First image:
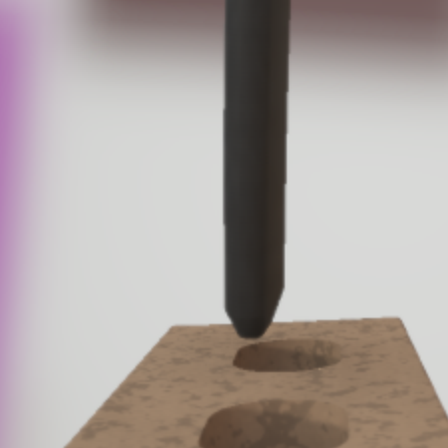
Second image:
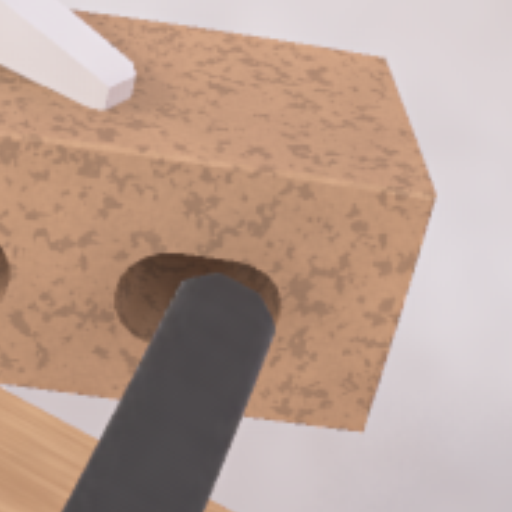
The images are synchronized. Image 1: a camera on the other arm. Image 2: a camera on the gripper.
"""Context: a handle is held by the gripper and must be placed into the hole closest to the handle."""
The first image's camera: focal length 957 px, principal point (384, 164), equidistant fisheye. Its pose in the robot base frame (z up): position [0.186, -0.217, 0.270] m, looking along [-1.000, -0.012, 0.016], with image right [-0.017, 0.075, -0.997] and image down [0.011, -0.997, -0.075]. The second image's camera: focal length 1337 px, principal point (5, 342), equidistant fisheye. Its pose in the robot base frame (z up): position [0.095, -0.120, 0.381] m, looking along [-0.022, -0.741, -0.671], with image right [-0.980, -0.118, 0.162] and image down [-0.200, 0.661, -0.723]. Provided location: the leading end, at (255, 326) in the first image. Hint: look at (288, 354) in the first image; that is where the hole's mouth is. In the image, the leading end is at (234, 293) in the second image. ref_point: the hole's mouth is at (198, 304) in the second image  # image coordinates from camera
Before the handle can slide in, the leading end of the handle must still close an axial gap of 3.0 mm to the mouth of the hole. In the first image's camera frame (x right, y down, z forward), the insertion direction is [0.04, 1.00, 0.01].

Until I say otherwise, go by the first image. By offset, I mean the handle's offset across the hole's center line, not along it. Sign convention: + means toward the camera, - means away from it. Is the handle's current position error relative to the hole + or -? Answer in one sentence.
The error is -.

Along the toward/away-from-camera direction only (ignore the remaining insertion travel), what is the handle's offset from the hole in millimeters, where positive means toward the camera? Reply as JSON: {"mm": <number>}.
{"mm": -3.7}
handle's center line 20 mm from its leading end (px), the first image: (255, 176)
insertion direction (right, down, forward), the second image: [0.10, -0.57, 0.81]

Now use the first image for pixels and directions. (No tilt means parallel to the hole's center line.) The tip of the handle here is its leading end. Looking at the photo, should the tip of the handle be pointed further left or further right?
It should be pointed further right.

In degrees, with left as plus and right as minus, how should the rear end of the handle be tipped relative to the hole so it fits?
+3°
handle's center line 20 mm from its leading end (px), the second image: (187, 398)

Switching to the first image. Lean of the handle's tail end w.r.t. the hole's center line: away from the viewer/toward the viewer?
toward

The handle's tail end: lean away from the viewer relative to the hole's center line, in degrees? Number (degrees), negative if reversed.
-16

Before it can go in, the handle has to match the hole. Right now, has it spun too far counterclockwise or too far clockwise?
clockwise

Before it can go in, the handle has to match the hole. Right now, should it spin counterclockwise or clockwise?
counterclockwise

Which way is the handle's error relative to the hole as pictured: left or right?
Left
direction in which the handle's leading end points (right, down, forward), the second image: [0.38, -0.57, 0.73]
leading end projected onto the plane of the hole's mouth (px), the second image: (233, 279)
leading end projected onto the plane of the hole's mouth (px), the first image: (256, 350)
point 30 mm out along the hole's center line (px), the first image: (276, 111)

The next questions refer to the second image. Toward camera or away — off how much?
3.2 mm toward the camera.

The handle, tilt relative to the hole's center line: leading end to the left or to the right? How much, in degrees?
17° right

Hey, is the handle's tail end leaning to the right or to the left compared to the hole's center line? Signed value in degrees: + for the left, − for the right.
17
